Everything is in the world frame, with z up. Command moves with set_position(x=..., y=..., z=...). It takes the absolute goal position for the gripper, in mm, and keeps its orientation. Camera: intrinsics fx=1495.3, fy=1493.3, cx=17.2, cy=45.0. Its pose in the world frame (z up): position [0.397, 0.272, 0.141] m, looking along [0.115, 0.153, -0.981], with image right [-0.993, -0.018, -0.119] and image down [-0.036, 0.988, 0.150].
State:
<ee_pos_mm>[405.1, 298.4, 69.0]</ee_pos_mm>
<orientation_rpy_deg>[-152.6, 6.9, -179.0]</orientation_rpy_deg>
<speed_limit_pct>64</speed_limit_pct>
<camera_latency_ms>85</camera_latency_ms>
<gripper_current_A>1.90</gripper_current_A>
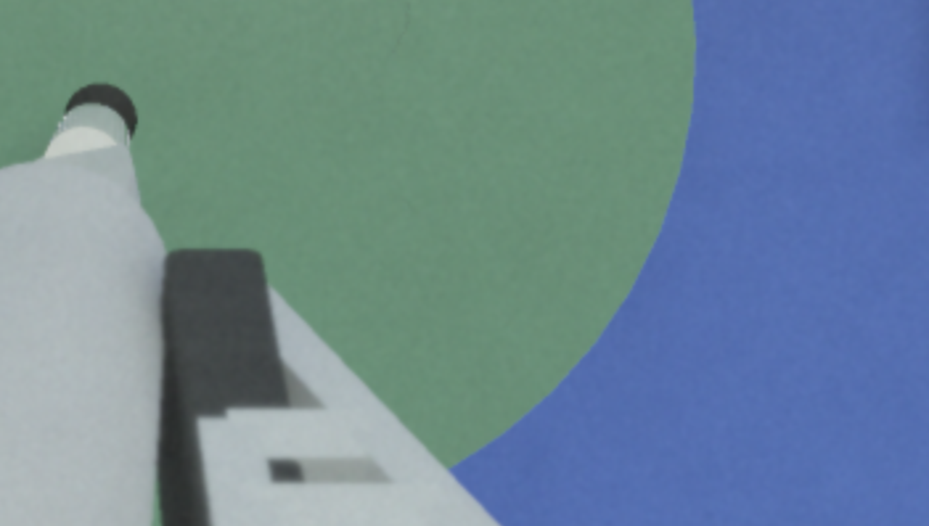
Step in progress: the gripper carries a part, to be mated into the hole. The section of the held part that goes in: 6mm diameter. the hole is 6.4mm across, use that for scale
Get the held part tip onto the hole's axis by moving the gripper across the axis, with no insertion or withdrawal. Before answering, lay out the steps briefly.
Now at [405.1, 298.4, 69.0]
Move by [0.0, 0.4, 0.0]
x: 405.1 + 0.0 = 405.1
y: 298.4 + 0.4 = 298.8
z: 69.0 + 0.0 = 69.0
Final answer: set_position(x=405.1, y=298.8, z=69.0)
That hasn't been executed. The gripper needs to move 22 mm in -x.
set_position(x=383.1, y=298.4, z=69.0)
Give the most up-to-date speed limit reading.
64%
